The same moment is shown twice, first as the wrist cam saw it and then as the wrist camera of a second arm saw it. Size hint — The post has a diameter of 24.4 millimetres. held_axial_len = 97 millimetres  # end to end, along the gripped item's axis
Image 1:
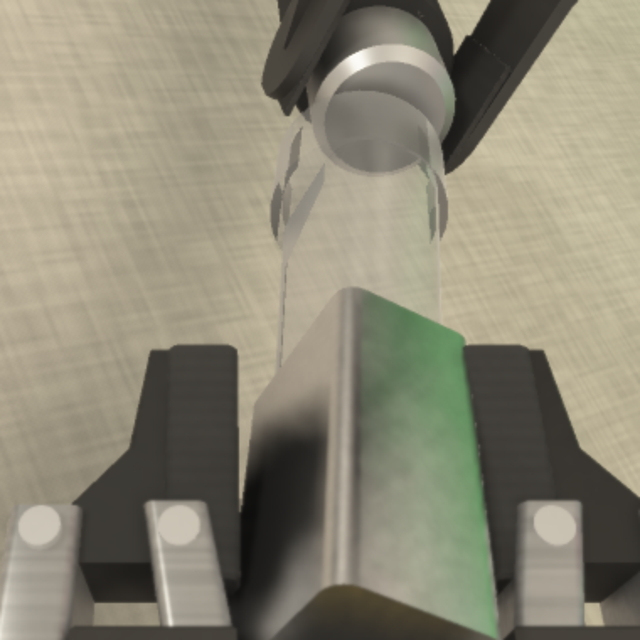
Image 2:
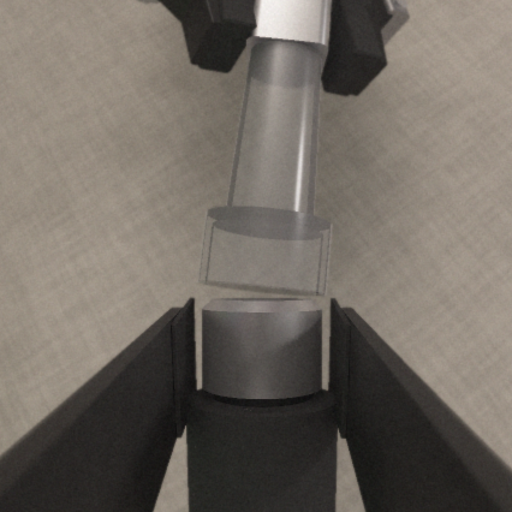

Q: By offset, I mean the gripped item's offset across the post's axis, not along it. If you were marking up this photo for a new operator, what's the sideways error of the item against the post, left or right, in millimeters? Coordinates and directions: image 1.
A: Left, 6 mm
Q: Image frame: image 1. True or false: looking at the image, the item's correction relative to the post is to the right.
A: True
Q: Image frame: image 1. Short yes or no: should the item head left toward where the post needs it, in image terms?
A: No
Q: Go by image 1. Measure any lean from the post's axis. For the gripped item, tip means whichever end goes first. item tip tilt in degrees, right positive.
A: 7
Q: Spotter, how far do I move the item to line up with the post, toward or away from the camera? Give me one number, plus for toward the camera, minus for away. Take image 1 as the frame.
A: +6 mm
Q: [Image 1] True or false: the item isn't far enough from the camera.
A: False
